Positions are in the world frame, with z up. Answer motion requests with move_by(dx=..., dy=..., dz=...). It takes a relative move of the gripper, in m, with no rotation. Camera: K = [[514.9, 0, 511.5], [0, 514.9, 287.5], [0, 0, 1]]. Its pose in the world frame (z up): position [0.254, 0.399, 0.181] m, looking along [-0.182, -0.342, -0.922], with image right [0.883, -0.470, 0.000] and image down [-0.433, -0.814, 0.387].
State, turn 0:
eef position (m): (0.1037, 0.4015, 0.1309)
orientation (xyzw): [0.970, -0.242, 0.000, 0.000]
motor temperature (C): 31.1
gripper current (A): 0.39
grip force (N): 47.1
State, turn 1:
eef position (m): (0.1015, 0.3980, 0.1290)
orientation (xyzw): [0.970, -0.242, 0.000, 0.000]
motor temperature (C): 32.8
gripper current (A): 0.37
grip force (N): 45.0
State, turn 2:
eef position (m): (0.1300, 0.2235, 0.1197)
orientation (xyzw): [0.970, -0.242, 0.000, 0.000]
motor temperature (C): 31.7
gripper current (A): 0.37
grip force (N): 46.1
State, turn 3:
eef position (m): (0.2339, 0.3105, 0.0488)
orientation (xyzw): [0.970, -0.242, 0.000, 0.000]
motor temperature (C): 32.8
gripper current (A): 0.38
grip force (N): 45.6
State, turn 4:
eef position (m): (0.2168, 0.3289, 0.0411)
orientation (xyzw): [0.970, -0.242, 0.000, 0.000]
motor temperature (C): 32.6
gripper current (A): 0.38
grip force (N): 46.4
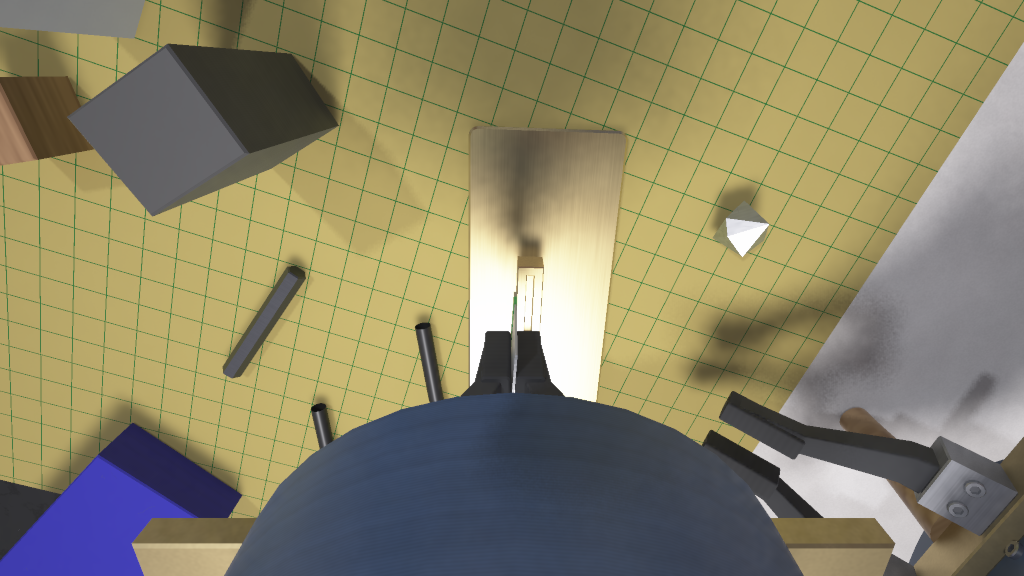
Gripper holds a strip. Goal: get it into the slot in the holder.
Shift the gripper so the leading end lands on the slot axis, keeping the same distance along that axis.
move_by(dx=0.0049, dy=-0.0030, dz=0.0000)

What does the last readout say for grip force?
46.4 N
